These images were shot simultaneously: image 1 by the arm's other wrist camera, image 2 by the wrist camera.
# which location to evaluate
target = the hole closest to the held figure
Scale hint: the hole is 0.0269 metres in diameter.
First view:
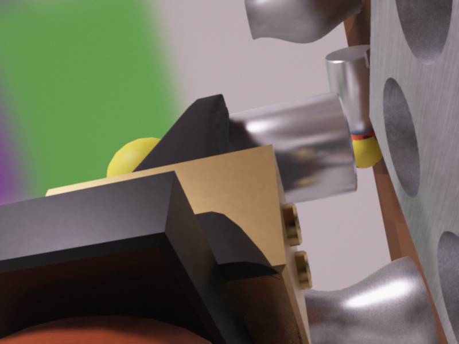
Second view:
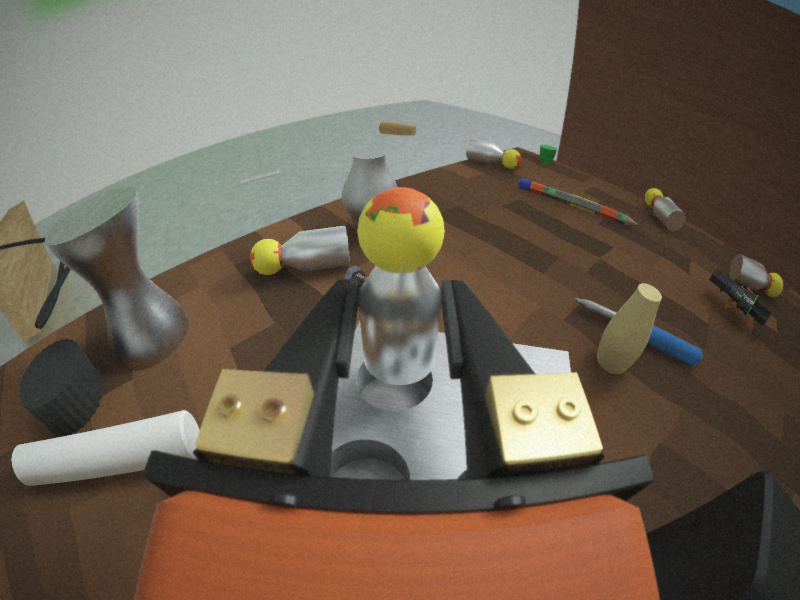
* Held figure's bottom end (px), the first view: (345, 142)
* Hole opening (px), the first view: (399, 138)
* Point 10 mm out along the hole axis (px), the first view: (353, 147)
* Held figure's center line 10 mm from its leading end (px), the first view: (301, 150)
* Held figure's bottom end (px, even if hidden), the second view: (399, 357)
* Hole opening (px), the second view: (394, 378)
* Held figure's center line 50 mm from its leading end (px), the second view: (401, 219)
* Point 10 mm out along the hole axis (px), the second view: (394, 360)
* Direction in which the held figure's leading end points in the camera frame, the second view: [-0.01, 0.76, 0.66]
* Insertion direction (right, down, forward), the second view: [-0.01, 0.75, 0.66]
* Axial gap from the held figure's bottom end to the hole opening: 11.5 mm
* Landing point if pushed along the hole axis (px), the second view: (399, 378)
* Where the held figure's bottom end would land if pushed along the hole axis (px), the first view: (399, 131)

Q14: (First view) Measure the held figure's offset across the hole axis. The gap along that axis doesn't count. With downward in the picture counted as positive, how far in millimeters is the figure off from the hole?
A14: -1.4 mm

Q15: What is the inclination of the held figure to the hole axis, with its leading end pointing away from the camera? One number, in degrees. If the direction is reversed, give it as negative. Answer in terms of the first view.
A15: 0
